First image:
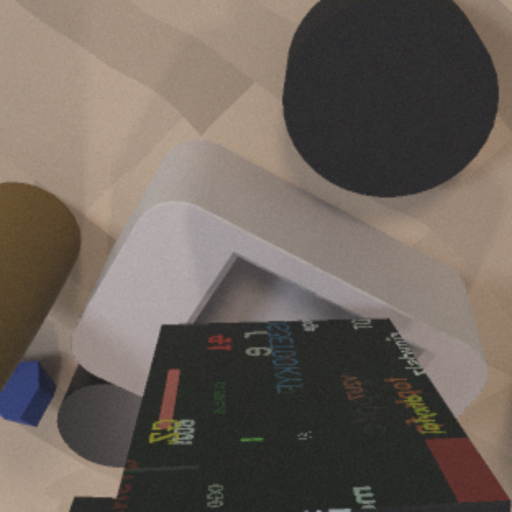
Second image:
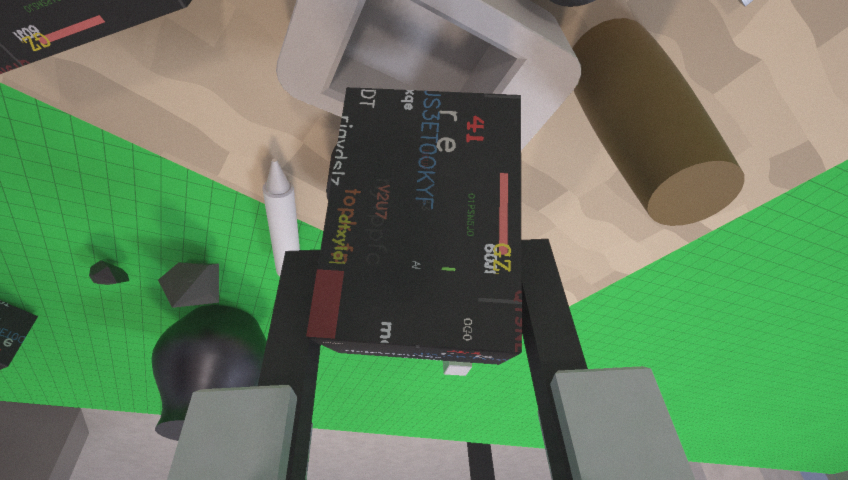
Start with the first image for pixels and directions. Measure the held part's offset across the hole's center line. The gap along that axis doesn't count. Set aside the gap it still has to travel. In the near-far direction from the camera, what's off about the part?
It's too near the camera.
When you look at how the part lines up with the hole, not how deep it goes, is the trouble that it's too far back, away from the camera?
No
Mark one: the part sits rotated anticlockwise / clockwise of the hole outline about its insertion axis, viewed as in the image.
anticlockwise
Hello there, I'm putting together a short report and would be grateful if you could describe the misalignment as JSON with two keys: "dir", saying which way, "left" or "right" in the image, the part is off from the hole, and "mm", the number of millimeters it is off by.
{"dir": "left", "mm": 3.0}
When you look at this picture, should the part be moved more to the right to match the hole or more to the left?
right
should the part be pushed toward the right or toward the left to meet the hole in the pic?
toward the right
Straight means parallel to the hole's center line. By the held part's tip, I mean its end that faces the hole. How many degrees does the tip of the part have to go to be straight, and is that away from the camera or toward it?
21°, toward the camera
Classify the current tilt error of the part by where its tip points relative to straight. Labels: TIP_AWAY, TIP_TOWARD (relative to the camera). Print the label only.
TIP_AWAY
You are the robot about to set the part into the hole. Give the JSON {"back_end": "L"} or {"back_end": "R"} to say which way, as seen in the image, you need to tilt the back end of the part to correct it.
{"back_end": "L"}
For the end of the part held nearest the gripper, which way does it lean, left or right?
right
